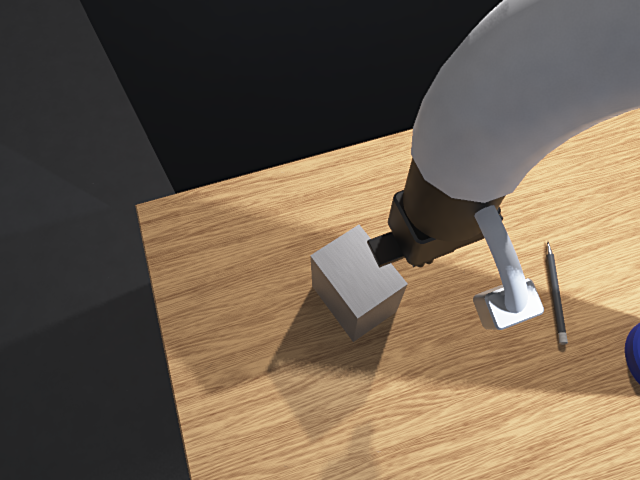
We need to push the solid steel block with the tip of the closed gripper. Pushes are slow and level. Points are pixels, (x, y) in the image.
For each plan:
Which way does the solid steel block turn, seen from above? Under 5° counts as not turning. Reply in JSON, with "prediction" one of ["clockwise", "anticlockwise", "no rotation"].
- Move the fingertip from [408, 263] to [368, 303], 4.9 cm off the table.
{"prediction": "clockwise"}
